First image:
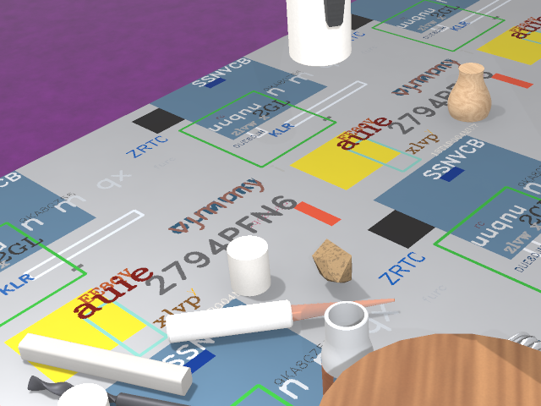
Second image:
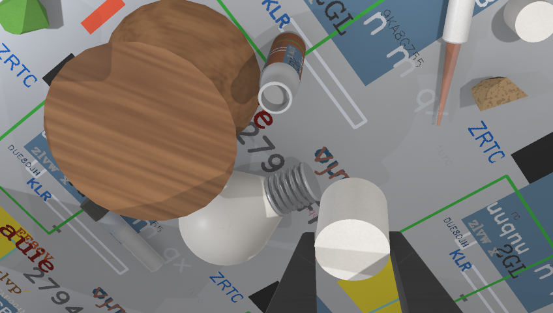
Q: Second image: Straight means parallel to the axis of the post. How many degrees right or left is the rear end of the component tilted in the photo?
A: 2° left.

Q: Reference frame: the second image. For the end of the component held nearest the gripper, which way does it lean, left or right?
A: left

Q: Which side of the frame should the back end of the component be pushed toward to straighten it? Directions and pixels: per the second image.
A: Right

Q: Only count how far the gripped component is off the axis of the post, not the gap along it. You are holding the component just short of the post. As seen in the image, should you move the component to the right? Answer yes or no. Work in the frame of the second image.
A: No

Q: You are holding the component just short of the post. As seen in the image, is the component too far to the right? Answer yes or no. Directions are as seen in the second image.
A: Yes

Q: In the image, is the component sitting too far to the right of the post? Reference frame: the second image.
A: Yes
